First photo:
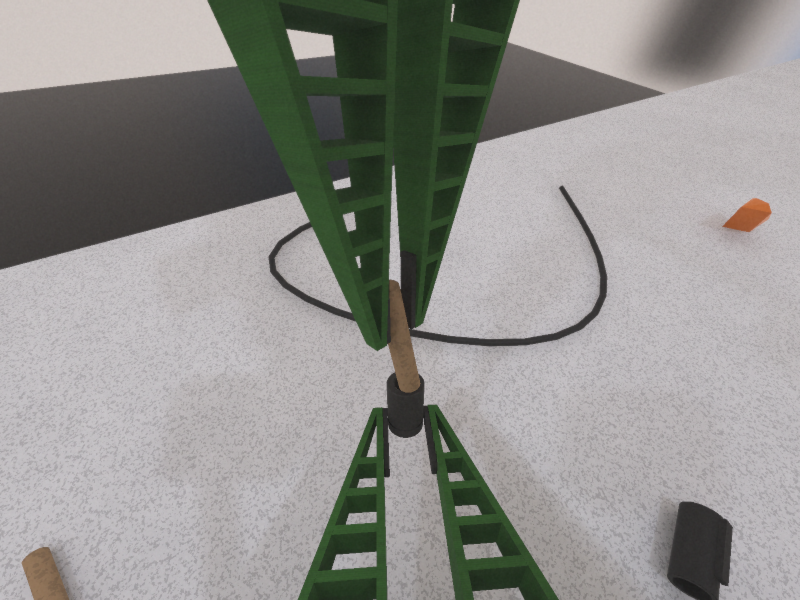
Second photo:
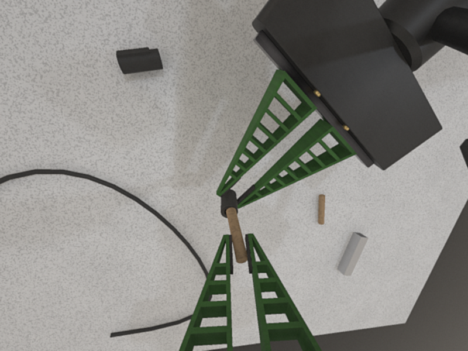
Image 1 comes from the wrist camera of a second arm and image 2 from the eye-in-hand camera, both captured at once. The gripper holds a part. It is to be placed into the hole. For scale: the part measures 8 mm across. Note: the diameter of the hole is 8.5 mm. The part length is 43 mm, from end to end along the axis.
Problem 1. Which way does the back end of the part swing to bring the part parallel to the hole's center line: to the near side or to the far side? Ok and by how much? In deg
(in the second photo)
Near side, 7°
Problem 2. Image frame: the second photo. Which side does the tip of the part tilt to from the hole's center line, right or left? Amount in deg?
Left, 8°
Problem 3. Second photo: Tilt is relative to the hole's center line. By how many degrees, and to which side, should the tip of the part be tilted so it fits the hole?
8° to the right
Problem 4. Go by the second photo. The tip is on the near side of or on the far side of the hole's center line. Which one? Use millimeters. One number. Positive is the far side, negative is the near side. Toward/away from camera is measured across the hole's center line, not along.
-3.5
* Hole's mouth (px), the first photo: (405, 382)
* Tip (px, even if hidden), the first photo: (409, 385)
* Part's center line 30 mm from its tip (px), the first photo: (394, 319)
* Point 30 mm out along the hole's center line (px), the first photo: (405, 316)
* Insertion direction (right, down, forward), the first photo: [0.01, 0.86, 0.51]
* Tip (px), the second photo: (230, 210)
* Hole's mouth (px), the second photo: (229, 212)
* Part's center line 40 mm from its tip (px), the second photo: (241, 256)
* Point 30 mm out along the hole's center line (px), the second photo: (230, 241)
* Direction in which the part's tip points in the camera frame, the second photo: [-0.18, -0.61, 0.77]
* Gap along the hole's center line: 1.7 mm
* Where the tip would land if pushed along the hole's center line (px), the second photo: (230, 209)
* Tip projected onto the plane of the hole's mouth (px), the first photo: (409, 388)
